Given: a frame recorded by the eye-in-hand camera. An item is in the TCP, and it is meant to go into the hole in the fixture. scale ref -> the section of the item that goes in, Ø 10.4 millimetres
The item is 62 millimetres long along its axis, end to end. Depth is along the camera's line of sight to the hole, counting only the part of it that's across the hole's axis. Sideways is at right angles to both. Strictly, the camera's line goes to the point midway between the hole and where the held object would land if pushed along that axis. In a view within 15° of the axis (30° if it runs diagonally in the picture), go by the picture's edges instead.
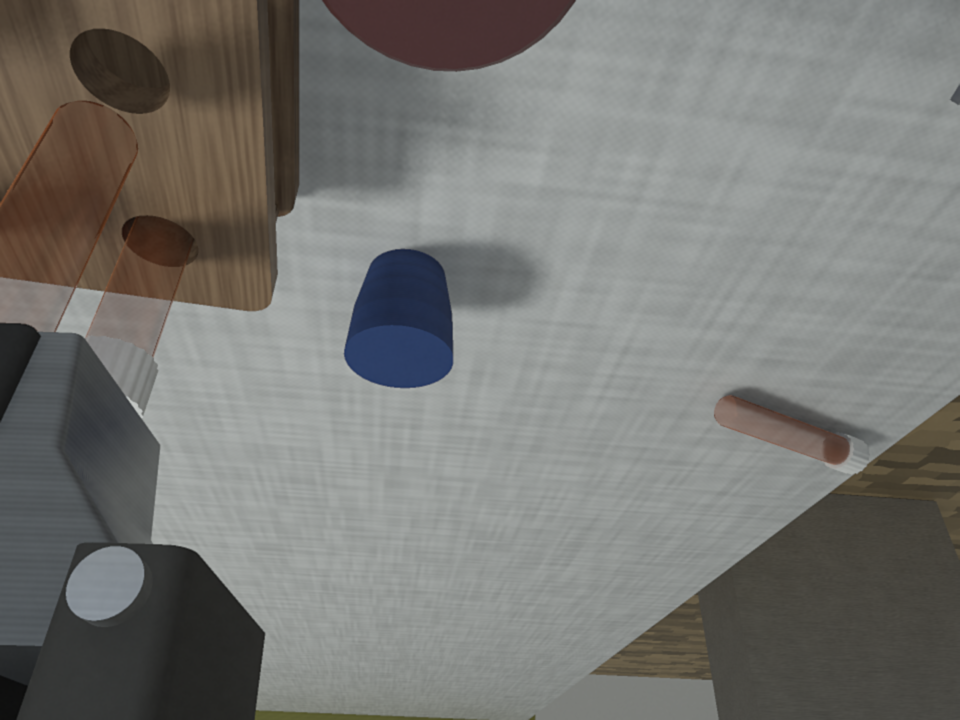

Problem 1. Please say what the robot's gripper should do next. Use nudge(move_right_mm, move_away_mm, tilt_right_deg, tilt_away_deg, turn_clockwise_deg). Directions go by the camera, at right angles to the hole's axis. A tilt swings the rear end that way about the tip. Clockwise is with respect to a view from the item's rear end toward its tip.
nudge(-0.9, -0.9, 0, 0, 0)
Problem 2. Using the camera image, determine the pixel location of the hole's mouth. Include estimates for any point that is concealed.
(120, 73)
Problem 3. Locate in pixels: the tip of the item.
(98, 131)
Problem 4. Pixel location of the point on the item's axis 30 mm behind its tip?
(7, 305)
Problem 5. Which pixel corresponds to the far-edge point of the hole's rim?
(105, 103)
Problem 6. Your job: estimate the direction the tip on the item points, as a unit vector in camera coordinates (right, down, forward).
[0.02, -0.82, 0.58]
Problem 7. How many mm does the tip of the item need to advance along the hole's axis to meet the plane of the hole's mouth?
11.3 mm
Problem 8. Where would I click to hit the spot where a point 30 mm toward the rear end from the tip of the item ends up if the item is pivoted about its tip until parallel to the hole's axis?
(8, 306)
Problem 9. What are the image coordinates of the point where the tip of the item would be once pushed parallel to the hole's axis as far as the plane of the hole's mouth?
(124, 81)
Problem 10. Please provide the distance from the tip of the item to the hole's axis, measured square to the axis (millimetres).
1.2 mm
